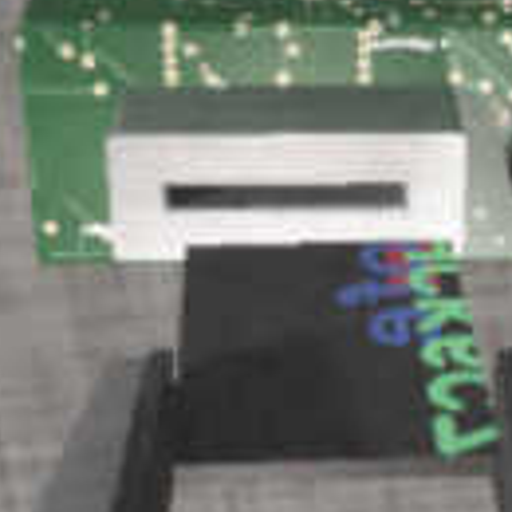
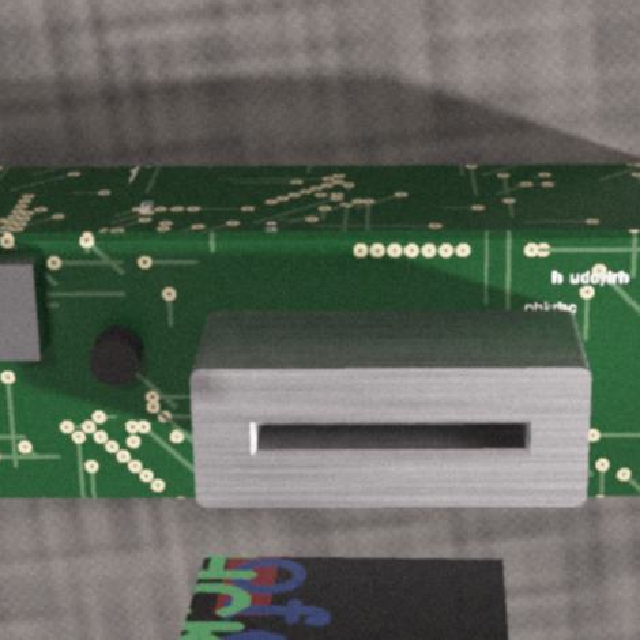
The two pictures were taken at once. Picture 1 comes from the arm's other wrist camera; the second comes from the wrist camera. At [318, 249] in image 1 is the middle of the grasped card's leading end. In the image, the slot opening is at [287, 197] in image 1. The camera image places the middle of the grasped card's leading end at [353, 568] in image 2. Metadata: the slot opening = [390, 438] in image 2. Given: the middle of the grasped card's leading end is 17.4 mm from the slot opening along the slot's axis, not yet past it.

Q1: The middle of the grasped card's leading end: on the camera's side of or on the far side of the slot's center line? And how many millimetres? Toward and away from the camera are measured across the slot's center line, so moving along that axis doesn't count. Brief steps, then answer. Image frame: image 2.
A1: Image 2: leading end at [353, 568], slot at [390, 438]
Image 1: leading end at [318, 249], slot at [287, 197]
Let g be the gap along the axis, d the offset away from image 2's camera, and s the offset to the right in image 2
s ≈ -2.9 mm
In image 2 it looks 10.4 mm out along the axis: 0.45 g + 0.89 d + 0.02 s = 10.4
In image 1 it looks 4.7 mm out along the axis: 0.42 g - 0.91 d = 4.7
Solving: g = 17.5 mm, d = 2.9 mm
Answer: 2.9 mm to the far side
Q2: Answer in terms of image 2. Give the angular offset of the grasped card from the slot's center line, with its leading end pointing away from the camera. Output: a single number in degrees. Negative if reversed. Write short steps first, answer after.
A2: Leading end at [353, 568]
10 mm back along its center line: [346, 631]
If it were straight, that would be at [350, 638]
The difference has a component of 6.4 px towards the camera
At about 11.52 px/mm, that's 6.4 / 11.52 = 0.6 mm
Its rear end leans asin(0.6 / 10) = 3° that way, so its leading end points away from the camera
Answer: 3
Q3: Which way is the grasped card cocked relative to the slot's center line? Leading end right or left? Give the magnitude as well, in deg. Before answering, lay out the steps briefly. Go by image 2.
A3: Leading end at [353, 568]
10 mm back along its center line: [346, 631]
If it were straight, that would be at [350, 638]
The difference has a component of 4.4 px left
At about 13.36 px/mm, that's 4.4 / 13.36 = 0.3 mm
Its rear end leans asin(0.3 / 10) = 2° that way, so its leading end points right
Answer: 2° right
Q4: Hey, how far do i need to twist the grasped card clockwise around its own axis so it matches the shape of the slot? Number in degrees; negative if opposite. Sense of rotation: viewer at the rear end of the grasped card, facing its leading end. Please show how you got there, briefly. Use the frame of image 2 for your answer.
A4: Across its leading end, its midline runs from [205, 566] to [502, 569]
Matched to the slot, that would run from [205, 566] to [502, 569]
So it's rolled about 0°
Answer: 0
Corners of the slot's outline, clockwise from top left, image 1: [165, 187], [408, 185], [407, 207], [166, 210]
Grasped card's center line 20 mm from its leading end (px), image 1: [329, 376]
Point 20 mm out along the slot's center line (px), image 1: [285, 291]
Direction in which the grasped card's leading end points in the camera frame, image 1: [-0.05, -0.46, 0.89]
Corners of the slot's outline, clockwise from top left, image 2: [255, 426], [526, 425], [526, 450], [255, 451]
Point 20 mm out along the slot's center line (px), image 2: [390, 553]
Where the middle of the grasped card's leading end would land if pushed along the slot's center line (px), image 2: [358, 467]
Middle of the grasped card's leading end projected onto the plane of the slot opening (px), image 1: [316, 171]
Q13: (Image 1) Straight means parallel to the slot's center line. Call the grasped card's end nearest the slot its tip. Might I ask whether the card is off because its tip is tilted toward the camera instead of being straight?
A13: Yes
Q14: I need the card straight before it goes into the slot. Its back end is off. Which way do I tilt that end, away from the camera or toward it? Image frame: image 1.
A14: Toward the camera.
